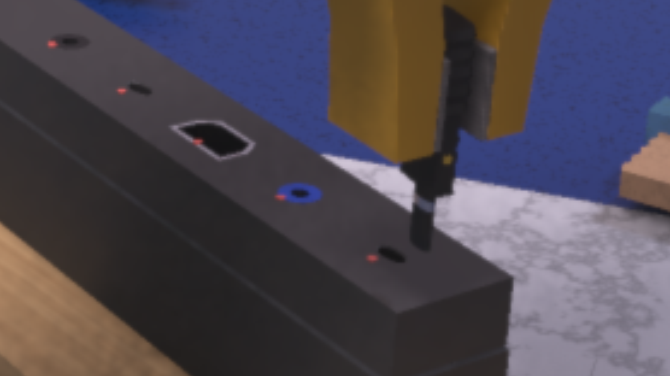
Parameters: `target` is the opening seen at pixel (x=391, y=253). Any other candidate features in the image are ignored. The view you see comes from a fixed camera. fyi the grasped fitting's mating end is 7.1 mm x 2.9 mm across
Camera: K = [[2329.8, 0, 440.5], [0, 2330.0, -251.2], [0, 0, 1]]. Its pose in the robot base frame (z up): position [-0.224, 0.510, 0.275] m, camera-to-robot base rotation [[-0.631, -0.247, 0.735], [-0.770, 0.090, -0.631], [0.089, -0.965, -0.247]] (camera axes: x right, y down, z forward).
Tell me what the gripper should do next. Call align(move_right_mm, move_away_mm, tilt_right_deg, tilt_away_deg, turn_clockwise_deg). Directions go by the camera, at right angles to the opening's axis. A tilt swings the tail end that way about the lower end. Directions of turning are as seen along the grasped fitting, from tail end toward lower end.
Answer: align(-5.5, 14.6, 0, 1, -8)
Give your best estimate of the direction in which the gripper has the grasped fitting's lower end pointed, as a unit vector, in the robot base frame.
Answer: [0.02, -0.01, -1.00]
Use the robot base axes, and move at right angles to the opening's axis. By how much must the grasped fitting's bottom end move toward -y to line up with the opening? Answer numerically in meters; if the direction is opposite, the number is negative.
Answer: 0.0054
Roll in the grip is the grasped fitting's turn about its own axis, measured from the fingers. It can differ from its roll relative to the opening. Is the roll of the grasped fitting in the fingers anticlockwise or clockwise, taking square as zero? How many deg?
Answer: Hard to tell from this view: probably between 16° clockwise and 16° anticlockwise. A closer look or another angle would help.
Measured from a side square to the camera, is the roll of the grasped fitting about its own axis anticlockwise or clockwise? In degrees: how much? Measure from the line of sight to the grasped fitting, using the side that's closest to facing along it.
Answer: Hard to tell from this view: probably between 20° anticlockwise and 53° anticlockwise. A closer look or another angle would help.
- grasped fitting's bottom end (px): [419, 244]
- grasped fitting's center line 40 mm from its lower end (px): [438, 59]
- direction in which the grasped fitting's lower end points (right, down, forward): [-0.09, 0.96, 0.27]
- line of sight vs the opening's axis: 63°
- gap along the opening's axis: 0.0099 m
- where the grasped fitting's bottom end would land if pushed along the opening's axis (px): [415, 289]
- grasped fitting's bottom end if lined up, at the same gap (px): [395, 209]
